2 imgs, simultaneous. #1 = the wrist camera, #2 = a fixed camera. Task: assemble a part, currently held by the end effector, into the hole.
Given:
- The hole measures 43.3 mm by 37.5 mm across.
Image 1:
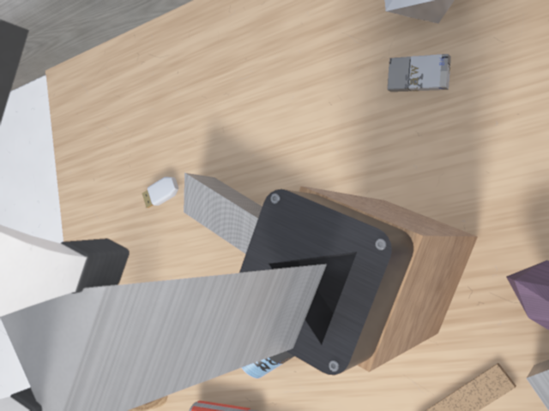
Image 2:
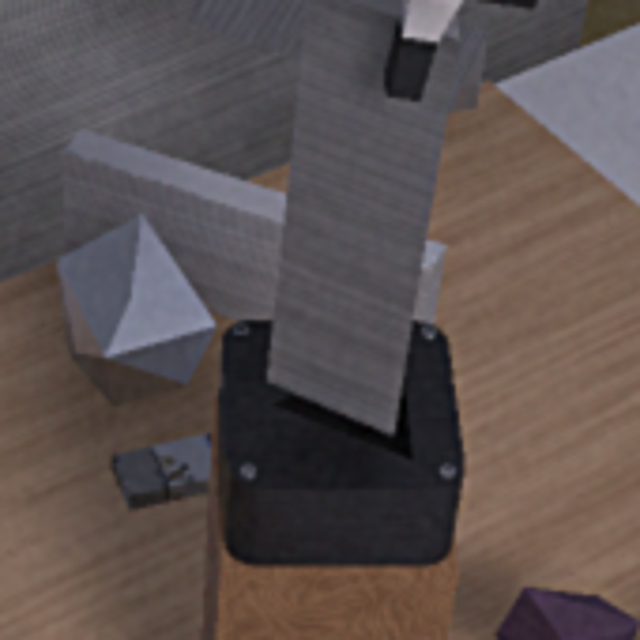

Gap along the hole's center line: 12.4 mm
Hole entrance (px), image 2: (361, 404)
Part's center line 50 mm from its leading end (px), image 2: (369, 238)
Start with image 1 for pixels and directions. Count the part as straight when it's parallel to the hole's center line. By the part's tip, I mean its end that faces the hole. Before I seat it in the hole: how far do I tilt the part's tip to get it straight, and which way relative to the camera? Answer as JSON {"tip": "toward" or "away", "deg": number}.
{"tip": "toward", "deg": 2}
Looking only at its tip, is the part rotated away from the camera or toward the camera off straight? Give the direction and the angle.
Away from the camera, 2°
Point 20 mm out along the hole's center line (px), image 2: (367, 350)
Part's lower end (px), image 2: (348, 384)
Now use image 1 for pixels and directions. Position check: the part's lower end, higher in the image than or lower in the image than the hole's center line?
Lower
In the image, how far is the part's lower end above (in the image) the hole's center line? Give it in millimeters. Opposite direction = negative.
-1.5
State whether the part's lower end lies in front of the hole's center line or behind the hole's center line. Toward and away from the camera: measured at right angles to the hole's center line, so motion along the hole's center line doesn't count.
Behind
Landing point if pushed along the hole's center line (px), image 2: (344, 417)
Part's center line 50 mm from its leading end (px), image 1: (221, 307)
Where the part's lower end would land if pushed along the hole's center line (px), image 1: (301, 292)
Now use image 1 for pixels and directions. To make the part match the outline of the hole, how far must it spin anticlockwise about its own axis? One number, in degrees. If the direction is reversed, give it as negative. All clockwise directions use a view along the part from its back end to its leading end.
+1
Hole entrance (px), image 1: (314, 286)
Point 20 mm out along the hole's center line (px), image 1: (292, 290)
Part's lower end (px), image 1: (287, 294)
